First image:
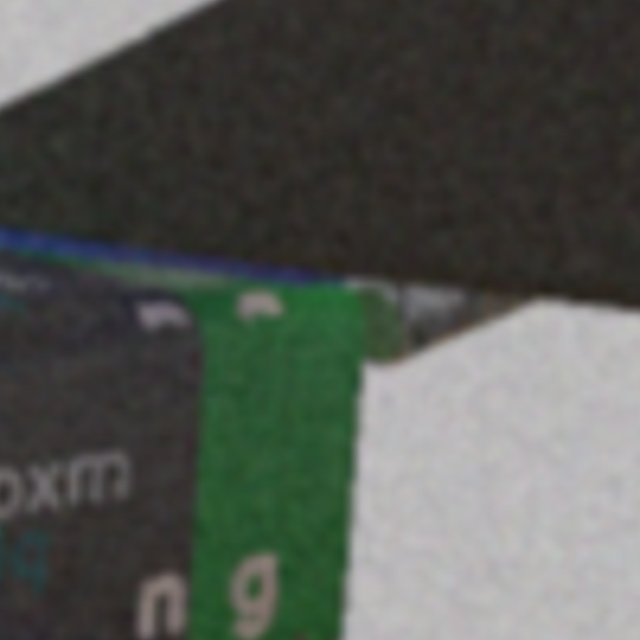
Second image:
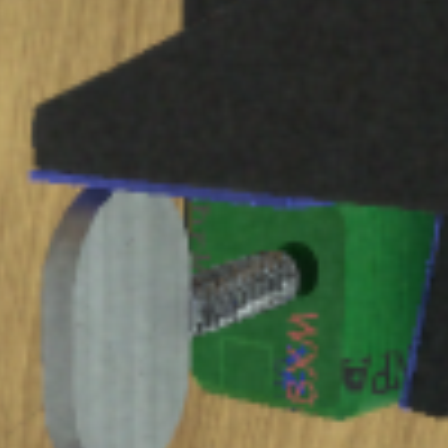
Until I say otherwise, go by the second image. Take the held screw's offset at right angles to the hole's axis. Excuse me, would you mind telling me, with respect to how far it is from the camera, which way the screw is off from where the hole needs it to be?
Too near the camera
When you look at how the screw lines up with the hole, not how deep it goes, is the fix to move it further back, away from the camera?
Yes
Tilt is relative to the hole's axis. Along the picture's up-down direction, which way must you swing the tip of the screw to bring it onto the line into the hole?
Downward
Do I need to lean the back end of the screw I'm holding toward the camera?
No.
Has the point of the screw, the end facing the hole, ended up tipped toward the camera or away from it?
Away from it
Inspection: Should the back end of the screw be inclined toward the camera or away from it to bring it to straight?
The back end should be inclined 10° away from the camera.
